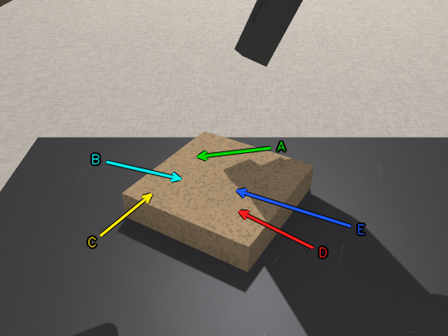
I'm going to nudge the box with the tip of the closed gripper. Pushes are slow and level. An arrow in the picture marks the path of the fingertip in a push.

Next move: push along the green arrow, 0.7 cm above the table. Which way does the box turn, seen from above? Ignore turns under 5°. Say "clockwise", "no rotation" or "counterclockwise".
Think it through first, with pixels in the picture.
The push goes from [269, 148] to [198, 156].
In the picture, it goes mostly left.
The center of mass is at [222, 190].
The push's line passes above the center of mass.
Pushing left, above the center of mass, turns it counterclockwise.
Answer: counterclockwise
